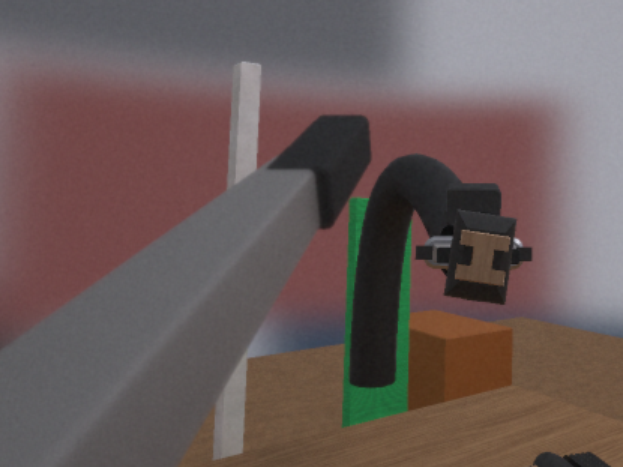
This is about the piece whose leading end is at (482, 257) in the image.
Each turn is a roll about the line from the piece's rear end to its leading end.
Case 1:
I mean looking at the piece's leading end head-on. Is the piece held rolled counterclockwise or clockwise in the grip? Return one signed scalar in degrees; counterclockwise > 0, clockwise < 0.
-8
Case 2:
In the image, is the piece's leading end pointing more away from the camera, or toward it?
toward
